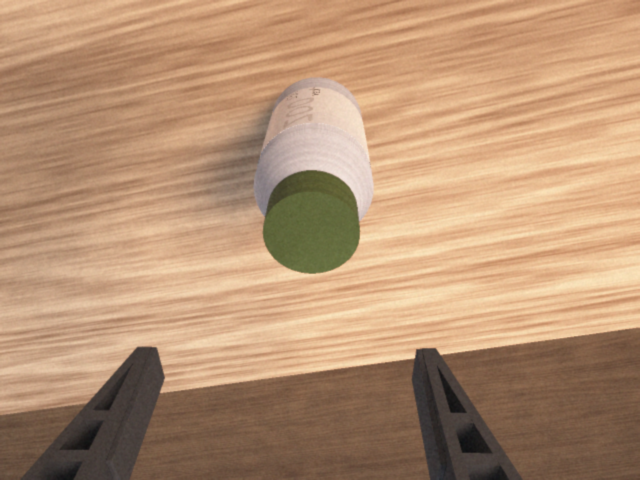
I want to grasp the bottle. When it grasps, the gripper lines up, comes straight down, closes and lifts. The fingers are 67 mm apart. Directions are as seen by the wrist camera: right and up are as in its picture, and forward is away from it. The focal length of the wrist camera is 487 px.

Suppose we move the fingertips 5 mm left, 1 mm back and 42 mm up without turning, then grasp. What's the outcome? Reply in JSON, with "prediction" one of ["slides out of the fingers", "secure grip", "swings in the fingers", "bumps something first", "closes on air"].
{"prediction": "closes on air"}

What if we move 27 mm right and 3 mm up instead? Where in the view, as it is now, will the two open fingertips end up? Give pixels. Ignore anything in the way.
[261, 351] and [514, 353]

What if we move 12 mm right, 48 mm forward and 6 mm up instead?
[237, 312] and [421, 313]

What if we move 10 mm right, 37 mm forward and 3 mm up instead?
[225, 327] and [421, 328]

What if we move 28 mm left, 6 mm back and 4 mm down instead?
[44, 382] and [307, 384]

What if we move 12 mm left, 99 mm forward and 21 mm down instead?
[203, 354] and [346, 354]

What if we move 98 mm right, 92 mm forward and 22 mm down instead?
[441, 359] and [589, 360]
